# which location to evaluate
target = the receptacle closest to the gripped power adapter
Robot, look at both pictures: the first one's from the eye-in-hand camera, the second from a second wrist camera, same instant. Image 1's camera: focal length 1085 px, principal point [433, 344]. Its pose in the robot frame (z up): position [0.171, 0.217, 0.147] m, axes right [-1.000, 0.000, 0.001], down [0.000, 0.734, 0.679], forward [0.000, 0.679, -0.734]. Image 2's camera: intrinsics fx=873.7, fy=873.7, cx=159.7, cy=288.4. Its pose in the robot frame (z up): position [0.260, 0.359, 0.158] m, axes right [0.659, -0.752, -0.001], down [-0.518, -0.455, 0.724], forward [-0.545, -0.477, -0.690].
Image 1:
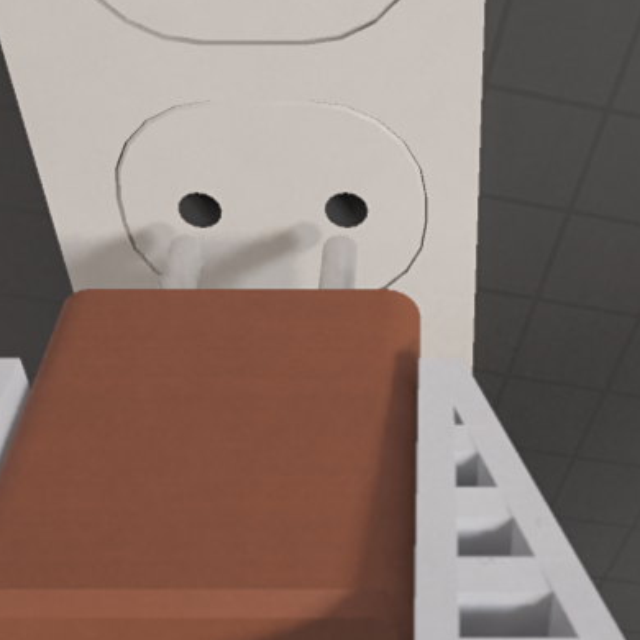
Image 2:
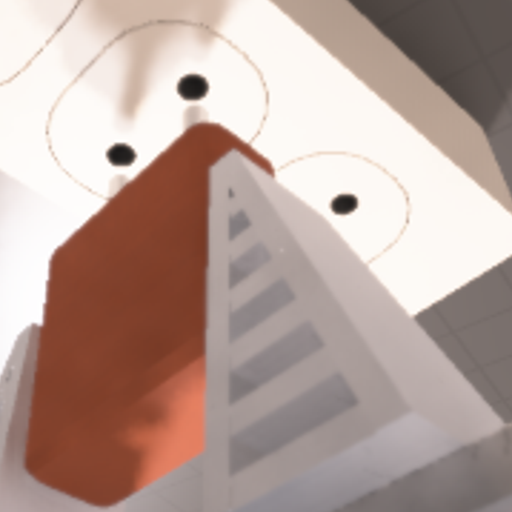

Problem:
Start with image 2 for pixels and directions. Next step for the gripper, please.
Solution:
It's lined up and straight, so push it straight in.
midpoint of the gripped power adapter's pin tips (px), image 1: [264, 246]
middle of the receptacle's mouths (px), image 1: [273, 210]
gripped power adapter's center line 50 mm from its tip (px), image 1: [201, 584]
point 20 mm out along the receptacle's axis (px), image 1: [254, 311]
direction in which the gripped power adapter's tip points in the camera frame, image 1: [0.00, -0.68, 0.73]
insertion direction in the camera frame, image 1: [0.00, -0.68, 0.73]
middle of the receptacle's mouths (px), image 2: [155, 122]
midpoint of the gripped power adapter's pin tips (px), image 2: [156, 149]
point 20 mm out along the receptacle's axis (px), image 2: [155, 197]
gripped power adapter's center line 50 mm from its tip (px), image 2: [155, 387]
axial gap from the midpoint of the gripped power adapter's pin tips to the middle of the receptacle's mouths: 8 mm
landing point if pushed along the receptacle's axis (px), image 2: [156, 122]
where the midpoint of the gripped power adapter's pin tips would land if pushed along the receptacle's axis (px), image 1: [271, 210]
